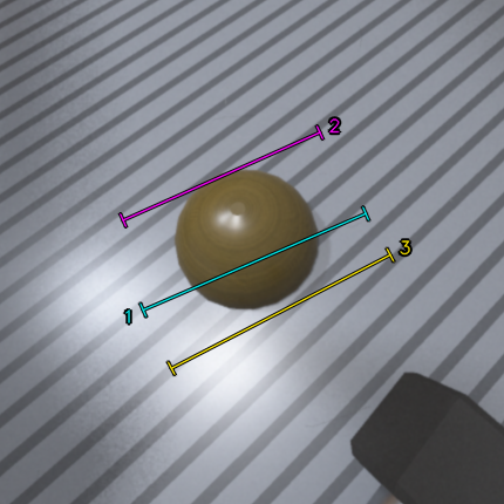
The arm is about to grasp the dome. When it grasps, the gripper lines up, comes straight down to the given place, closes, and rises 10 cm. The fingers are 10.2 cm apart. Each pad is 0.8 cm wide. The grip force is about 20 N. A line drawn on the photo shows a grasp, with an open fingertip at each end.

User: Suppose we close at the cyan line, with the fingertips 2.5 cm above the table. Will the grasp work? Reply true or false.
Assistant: false
